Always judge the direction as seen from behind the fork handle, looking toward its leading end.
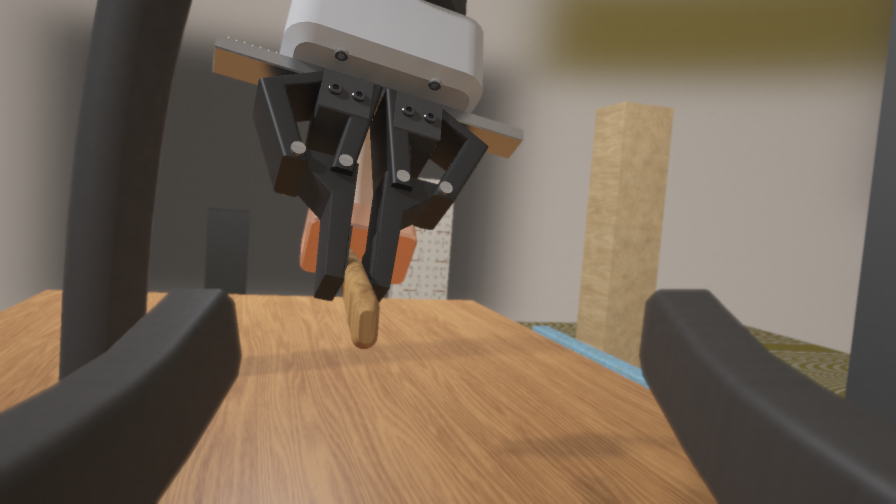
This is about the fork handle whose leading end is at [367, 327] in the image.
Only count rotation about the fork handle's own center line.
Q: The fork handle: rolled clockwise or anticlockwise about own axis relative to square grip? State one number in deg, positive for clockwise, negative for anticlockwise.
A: 10
